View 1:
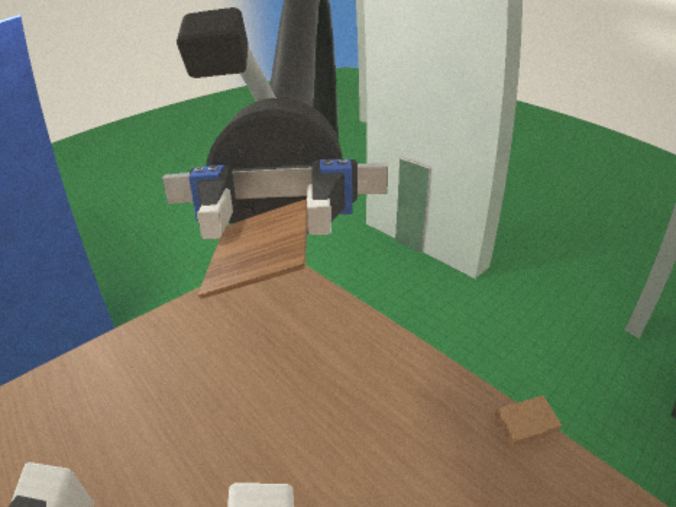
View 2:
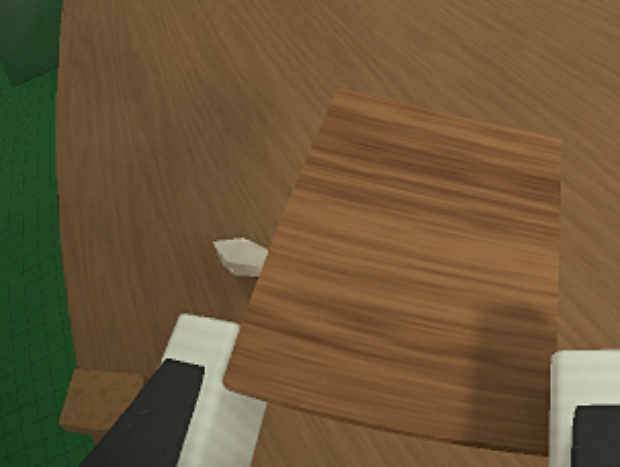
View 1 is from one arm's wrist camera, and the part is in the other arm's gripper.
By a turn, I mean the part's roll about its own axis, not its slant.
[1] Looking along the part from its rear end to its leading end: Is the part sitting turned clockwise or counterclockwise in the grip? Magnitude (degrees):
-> Clockwise, 17 deg
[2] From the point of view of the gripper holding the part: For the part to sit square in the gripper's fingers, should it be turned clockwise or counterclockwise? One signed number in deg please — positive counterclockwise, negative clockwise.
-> 17
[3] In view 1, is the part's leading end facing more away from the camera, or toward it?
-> Toward
